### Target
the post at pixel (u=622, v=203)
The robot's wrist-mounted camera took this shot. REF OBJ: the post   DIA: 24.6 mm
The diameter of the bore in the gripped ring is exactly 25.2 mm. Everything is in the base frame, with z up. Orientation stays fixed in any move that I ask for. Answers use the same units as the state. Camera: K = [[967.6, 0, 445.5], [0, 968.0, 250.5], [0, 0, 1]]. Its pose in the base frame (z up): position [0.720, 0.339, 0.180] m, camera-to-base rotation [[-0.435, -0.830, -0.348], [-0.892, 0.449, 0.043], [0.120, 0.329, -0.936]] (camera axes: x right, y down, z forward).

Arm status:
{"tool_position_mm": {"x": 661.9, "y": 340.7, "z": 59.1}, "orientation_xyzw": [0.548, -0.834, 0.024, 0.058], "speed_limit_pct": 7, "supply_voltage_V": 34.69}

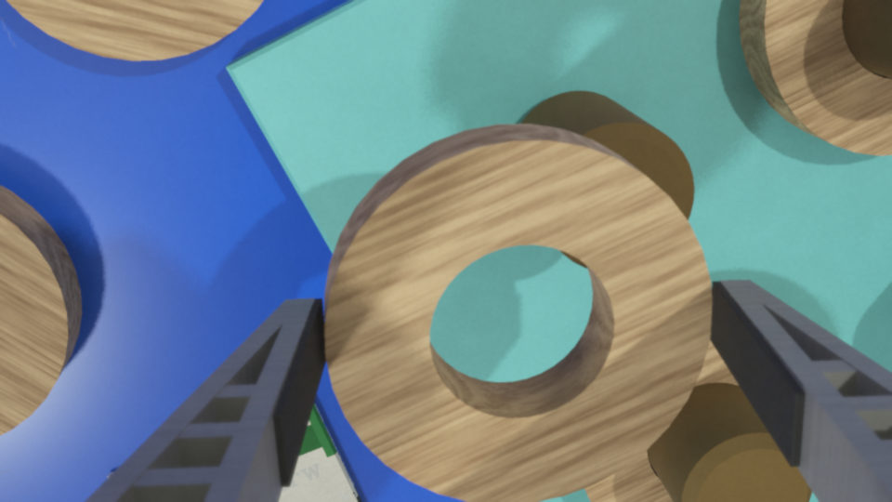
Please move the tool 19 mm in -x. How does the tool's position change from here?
{"x": -19.0, "y": 0.0, "z": 0.0}
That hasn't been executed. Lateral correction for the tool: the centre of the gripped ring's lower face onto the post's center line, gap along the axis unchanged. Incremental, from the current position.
{"x": 0.8, "y": -22.9, "z": 0.0}
